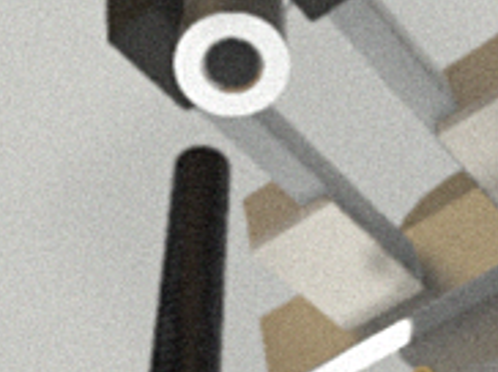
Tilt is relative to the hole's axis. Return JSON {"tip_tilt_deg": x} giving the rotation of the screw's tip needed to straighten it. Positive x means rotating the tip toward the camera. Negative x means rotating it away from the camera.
{"tip_tilt_deg": -5.9}

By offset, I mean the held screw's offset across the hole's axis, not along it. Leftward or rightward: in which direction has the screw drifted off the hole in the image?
Leftward

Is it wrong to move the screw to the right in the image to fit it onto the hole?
No

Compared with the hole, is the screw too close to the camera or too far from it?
Too far
